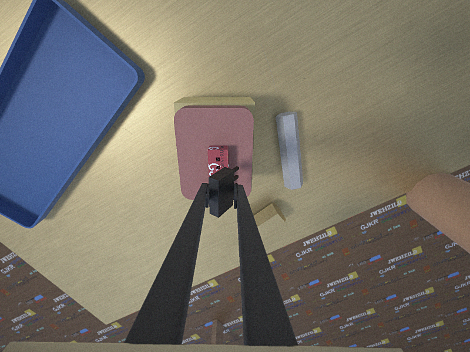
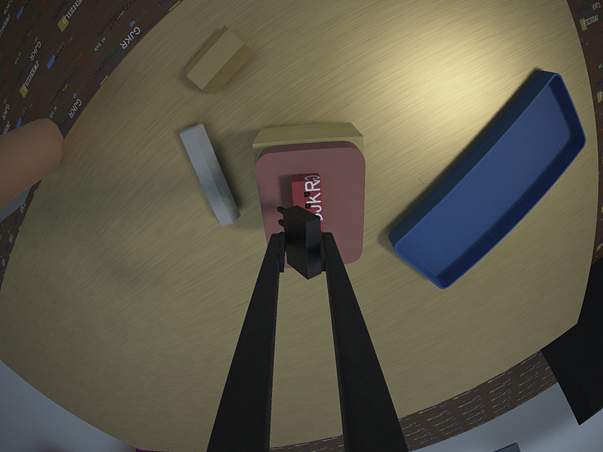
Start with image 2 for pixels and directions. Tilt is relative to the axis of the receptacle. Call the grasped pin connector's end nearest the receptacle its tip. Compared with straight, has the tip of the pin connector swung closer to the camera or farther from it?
farther
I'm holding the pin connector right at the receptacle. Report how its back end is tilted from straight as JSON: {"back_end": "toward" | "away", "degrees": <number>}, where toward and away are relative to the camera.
{"back_end": "toward", "degrees": 8}
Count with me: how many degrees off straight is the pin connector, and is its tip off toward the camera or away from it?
8 degrees, away from the camera.
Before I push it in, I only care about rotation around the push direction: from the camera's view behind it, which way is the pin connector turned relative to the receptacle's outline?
Clockwise
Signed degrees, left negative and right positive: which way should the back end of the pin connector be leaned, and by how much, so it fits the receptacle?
-34°
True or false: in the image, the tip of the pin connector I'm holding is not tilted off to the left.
False
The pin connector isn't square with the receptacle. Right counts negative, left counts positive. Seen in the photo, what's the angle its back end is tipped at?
-34°
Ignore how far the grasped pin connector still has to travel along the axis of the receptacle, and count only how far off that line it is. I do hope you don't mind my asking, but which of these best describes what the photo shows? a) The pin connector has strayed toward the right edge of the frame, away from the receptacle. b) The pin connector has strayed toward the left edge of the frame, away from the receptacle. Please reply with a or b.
b
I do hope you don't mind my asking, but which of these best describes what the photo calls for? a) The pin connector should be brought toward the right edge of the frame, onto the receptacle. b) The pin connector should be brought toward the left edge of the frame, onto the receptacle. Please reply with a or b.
a
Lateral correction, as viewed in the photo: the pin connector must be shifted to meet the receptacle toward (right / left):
Right
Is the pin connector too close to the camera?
No.
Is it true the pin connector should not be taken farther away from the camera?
Yes
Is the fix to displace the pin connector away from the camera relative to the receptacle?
No
